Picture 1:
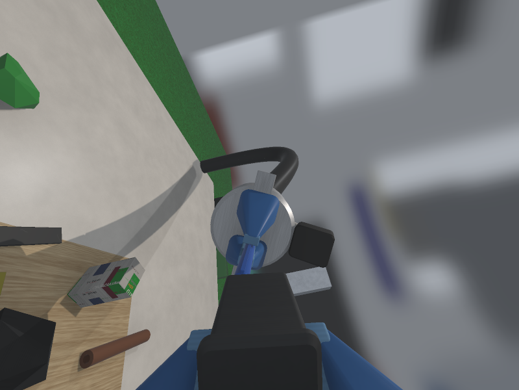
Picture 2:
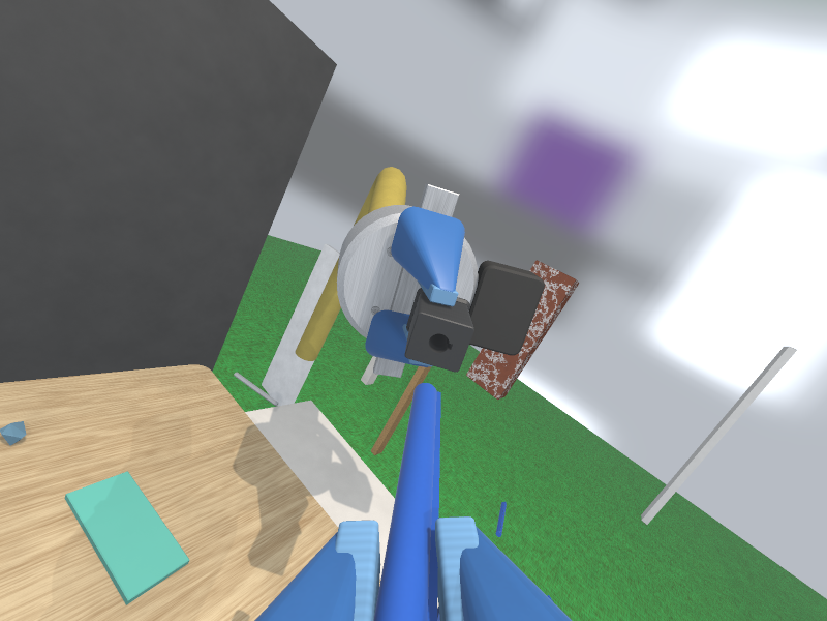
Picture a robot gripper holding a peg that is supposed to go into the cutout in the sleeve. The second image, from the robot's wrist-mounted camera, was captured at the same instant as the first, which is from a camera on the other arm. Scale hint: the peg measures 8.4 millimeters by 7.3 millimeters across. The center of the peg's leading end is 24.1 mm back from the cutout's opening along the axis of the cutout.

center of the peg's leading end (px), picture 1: (240,281)
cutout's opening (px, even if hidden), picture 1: (257,306)
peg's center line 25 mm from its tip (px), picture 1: (245,262)
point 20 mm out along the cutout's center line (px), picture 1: (256,278)
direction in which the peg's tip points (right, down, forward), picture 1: [-0.02, 0.00, -1.00]
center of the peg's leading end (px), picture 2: (425,392)
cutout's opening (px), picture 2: (438,343)
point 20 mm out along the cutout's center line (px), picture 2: (440,369)
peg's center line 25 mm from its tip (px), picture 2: (420,443)
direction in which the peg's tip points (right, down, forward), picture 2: [0.09, -0.26, 0.96]
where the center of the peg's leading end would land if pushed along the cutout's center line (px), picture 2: (426,357)
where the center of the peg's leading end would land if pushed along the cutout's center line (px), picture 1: (236,314)
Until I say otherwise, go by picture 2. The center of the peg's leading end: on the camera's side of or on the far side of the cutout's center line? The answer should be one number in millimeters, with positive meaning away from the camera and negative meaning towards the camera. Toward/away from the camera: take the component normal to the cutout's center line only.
6.0
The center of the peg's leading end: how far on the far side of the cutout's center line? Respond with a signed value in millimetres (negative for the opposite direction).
6.0
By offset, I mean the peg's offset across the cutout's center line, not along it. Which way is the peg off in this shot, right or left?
It's off to the left.
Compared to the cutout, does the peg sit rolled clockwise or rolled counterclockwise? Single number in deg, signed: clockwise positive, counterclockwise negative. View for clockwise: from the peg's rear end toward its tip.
-13
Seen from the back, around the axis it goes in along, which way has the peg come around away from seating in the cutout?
Counterclockwise
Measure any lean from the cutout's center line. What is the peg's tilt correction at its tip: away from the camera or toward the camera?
The tip needs 4° toward the camera.
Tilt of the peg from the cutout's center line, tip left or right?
right
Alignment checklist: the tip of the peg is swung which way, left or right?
right
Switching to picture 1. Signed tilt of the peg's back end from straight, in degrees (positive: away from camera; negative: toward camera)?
+3°
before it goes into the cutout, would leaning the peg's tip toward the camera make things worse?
yes
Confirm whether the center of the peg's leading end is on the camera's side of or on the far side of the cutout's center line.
far side
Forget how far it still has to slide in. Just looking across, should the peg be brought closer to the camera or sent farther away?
closer
